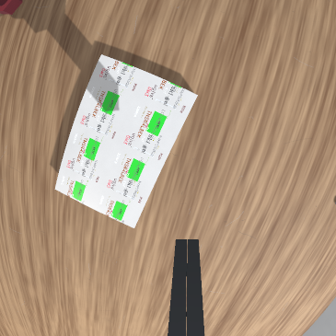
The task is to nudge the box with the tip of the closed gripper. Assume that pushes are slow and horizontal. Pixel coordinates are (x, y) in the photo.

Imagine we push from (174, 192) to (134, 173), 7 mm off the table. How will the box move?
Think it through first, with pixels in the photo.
In the photo, it goes mostly left.
The center of mass is at (119, 143).
The push's line passes below the center of mass.
Pushing left, below the center of mass, turns it clockwise.
Answer: It slides, and turns clockwise by about 10° (seen from above).
